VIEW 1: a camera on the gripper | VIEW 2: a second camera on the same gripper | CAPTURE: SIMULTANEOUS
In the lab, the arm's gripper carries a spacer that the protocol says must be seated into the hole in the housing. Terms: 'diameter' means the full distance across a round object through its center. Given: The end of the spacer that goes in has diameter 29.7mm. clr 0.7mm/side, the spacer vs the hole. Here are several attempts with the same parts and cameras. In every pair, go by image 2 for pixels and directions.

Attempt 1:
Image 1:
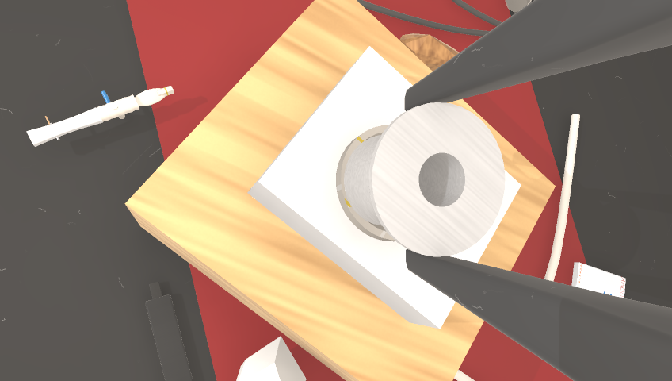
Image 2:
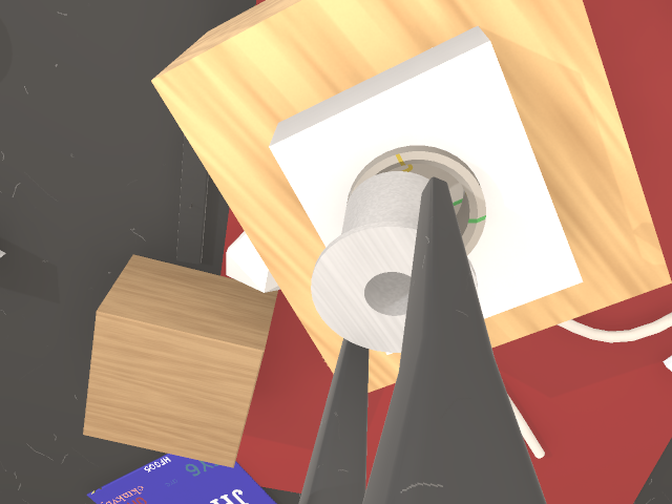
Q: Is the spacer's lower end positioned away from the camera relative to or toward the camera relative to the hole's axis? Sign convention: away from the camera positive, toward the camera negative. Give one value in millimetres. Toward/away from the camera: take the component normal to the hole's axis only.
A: -3
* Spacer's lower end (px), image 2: (398, 217)
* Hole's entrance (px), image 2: (415, 217)
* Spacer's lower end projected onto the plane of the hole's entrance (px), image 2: (397, 211)
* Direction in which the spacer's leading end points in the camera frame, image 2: [0.11, -0.61, 0.79]

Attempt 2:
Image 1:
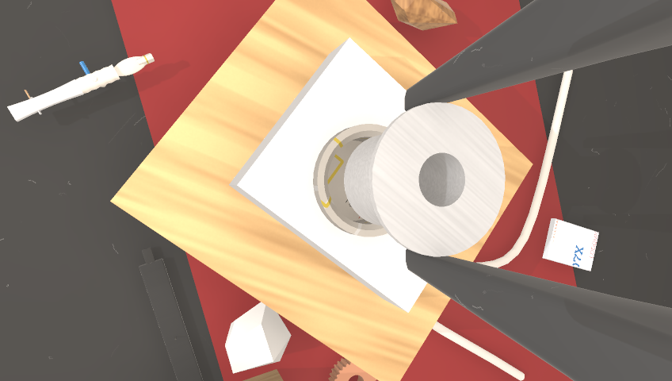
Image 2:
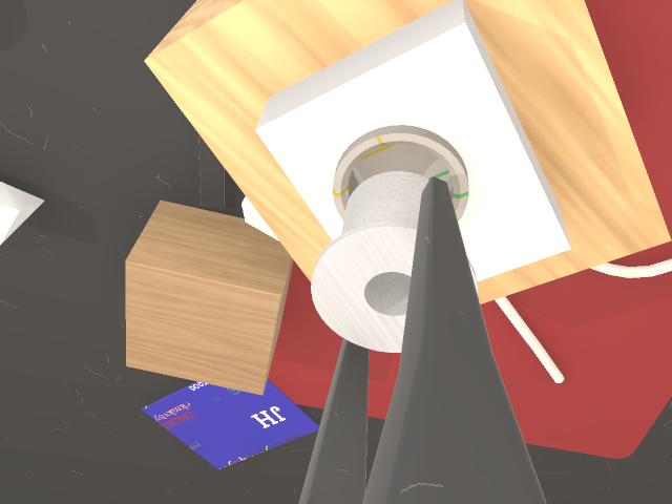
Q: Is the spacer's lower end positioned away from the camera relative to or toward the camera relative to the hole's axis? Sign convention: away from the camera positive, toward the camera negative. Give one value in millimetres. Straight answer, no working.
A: 0
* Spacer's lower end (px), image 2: (398, 217)
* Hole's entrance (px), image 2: (399, 194)
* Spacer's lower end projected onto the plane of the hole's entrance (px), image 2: (399, 194)
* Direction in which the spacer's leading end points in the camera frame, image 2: [0.11, -0.61, 0.79]

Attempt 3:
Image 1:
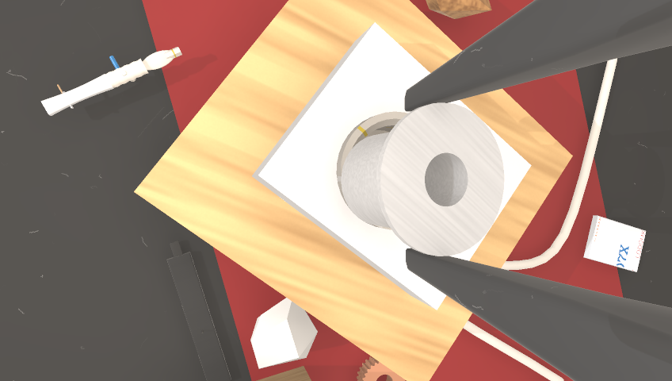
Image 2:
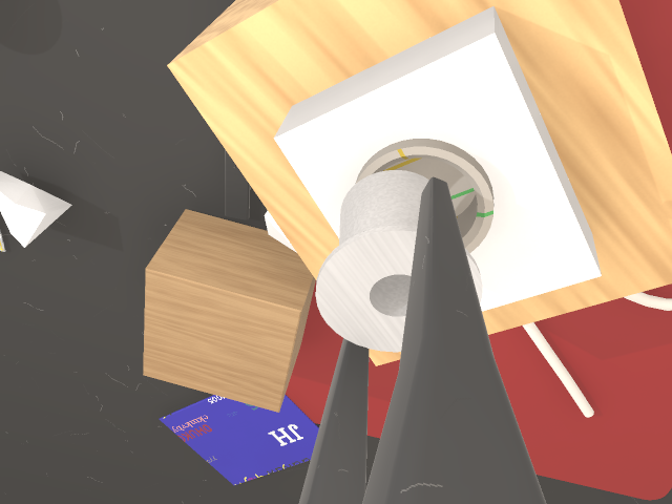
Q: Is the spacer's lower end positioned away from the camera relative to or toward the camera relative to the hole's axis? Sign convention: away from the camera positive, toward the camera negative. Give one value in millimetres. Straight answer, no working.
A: 1
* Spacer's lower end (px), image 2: (393, 214)
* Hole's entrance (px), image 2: (421, 210)
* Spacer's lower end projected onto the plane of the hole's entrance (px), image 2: (394, 208)
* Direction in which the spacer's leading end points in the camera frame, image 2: [0.03, -0.64, 0.77]

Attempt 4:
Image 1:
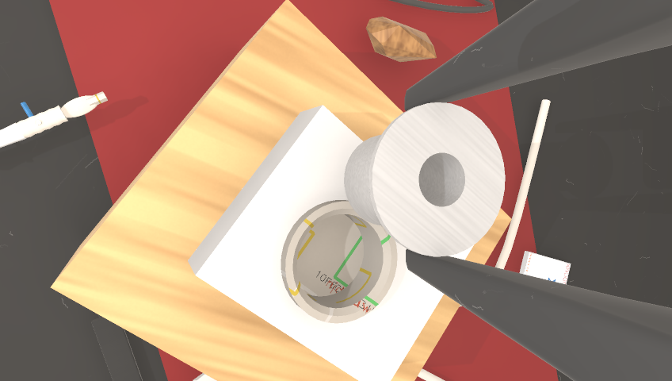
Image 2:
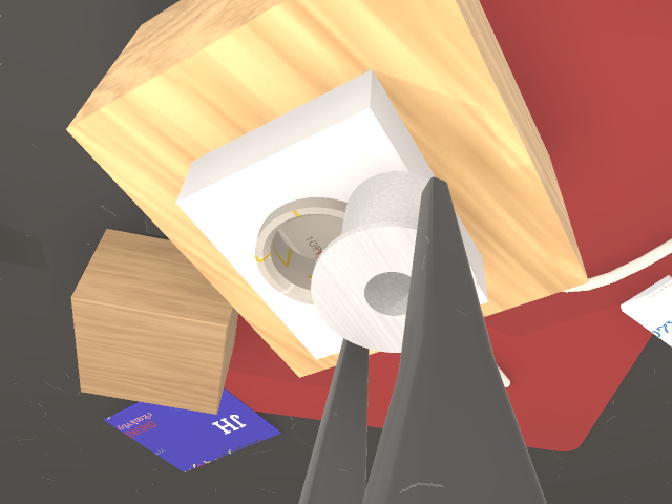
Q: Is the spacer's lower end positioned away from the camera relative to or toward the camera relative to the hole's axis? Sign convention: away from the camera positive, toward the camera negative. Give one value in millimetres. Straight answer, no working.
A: -20
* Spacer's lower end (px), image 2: (398, 217)
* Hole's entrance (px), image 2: (320, 259)
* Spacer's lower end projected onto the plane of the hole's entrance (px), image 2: (398, 211)
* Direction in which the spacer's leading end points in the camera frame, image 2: [0.11, -0.61, 0.79]

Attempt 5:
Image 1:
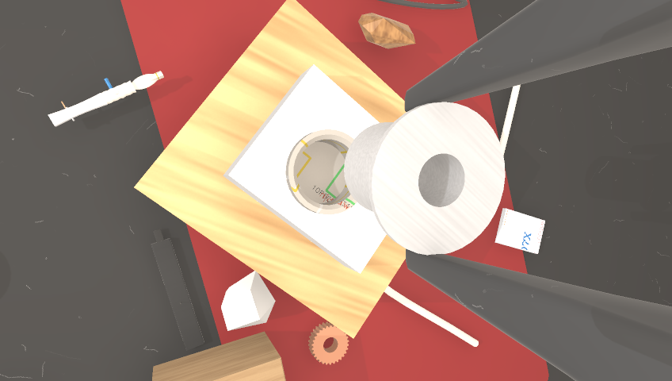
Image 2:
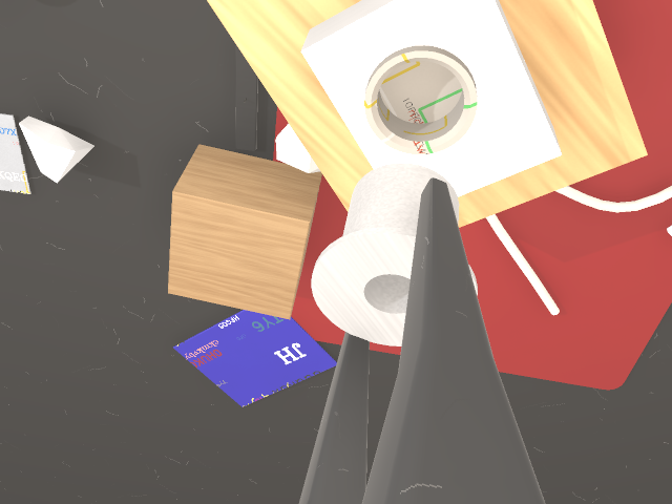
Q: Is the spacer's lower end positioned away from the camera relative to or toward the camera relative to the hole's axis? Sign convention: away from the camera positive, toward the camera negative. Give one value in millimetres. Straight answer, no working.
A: -1
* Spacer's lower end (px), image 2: (404, 206)
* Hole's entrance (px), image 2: (420, 105)
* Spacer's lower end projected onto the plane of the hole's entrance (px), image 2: (410, 101)
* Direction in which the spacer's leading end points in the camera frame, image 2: [0.16, -0.69, 0.70]
